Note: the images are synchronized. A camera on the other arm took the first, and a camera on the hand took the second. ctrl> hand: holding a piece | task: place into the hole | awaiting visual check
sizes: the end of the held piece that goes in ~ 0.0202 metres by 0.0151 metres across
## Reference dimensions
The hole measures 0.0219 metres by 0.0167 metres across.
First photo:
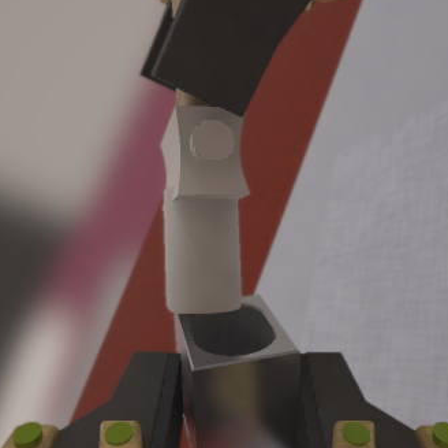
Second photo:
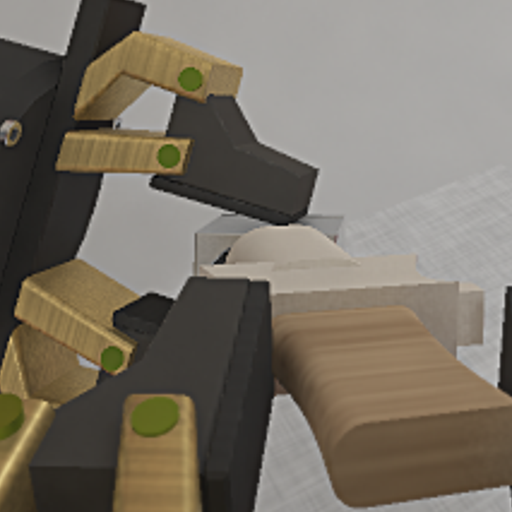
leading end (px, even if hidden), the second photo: (280, 267)
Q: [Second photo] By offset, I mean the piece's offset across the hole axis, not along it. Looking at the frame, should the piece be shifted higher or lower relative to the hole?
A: Lower
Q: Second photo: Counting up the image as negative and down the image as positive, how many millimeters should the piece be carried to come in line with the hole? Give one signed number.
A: +5 mm
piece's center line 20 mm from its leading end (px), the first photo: (200, 213)
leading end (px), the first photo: (203, 307)
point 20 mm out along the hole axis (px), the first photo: (227, 235)
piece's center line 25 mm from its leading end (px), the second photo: (316, 309)
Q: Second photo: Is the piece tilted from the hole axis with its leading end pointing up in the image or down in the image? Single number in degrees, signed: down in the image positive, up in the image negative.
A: -4
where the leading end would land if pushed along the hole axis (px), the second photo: (282, 263)
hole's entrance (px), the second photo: (264, 292)
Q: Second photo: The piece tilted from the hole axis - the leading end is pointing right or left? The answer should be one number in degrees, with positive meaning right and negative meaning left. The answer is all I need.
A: -20
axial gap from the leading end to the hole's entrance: 3 mm
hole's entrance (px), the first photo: (231, 326)
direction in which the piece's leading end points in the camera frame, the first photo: [0.04, 0.99, -0.10]
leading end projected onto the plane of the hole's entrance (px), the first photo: (204, 322)
